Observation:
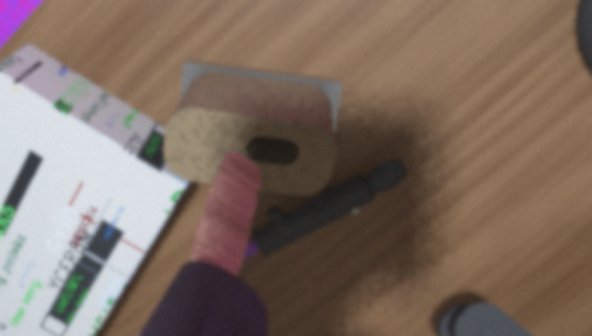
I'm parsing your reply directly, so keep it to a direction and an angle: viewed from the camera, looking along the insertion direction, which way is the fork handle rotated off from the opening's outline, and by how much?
clockwise 29°
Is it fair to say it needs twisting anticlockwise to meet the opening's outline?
Yes
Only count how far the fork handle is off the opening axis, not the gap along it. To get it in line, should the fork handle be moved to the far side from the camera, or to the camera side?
To the camera side, 3.6 mm.
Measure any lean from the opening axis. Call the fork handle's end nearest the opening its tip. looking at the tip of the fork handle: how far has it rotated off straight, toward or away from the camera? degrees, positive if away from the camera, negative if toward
+3°
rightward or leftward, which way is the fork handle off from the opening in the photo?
leftward
